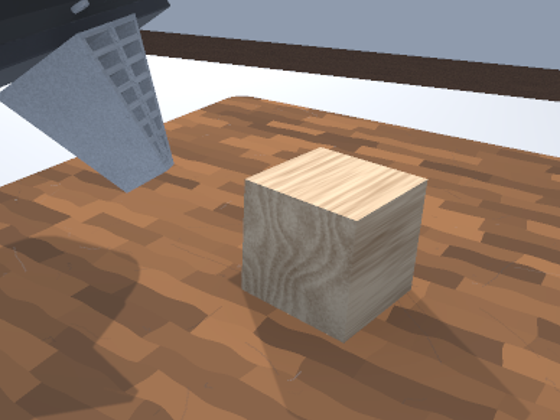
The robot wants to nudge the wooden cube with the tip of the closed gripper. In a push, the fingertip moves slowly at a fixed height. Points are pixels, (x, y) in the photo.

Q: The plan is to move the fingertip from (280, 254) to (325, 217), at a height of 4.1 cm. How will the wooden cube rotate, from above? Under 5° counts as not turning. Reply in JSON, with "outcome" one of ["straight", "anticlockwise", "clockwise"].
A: {"outcome": "straight"}
